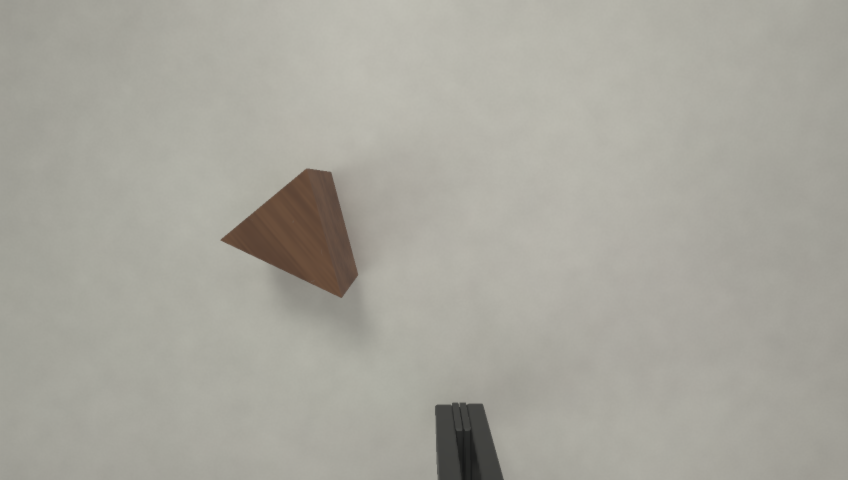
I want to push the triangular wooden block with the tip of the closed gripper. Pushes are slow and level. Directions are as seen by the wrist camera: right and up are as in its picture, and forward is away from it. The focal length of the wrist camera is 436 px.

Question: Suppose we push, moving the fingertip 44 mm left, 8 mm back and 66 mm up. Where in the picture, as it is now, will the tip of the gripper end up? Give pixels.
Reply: (324, 234)

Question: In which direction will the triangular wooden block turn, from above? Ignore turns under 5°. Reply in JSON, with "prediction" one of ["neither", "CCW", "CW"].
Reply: {"prediction": "CCW"}
